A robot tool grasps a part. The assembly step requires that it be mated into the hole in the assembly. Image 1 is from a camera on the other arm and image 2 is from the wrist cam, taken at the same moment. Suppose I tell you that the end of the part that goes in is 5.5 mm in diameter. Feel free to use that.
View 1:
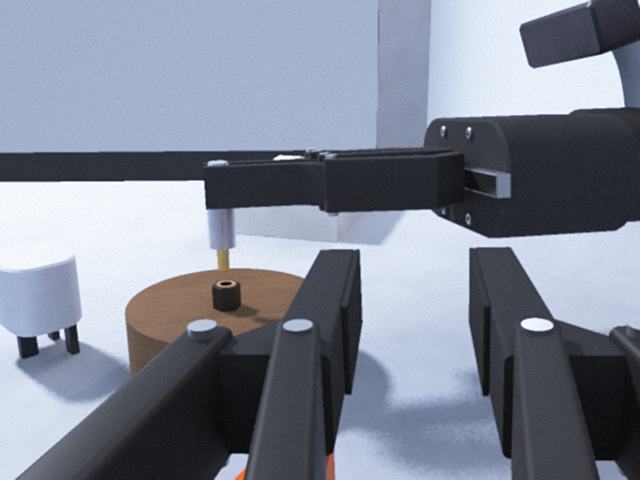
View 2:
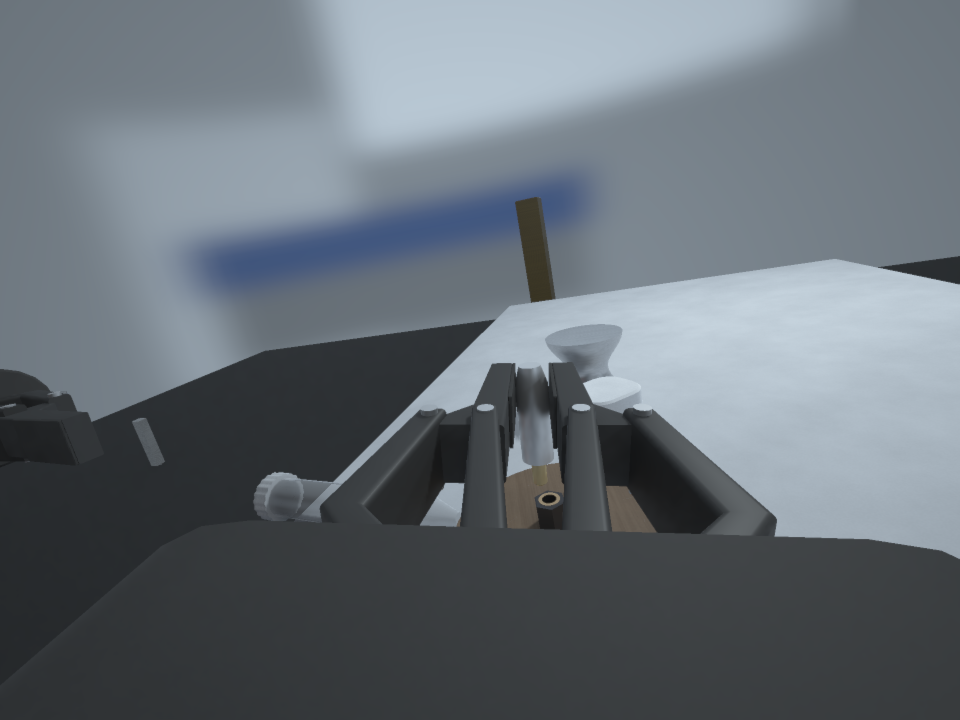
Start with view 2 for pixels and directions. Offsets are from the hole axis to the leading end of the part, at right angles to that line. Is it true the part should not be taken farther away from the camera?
Yes
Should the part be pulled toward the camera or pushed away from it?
pulled
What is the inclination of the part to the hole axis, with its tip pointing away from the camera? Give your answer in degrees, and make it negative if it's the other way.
0
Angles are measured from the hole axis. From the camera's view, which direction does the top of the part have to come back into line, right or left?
Left
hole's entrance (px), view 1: (226, 283)
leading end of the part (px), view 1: (223, 270)
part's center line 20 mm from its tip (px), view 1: (221, 226)
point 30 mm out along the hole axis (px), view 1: (222, 218)
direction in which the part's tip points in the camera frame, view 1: [0.02, 0.97, 0.25]
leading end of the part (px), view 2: (540, 483)
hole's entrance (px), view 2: (549, 499)
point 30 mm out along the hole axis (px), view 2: (537, 429)
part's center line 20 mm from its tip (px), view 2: (536, 436)
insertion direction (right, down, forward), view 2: [0.19, 0.94, 0.27]
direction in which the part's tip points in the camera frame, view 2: [0.12, 0.95, 0.28]
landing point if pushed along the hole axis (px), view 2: (543, 498)
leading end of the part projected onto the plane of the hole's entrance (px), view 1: (224, 285)
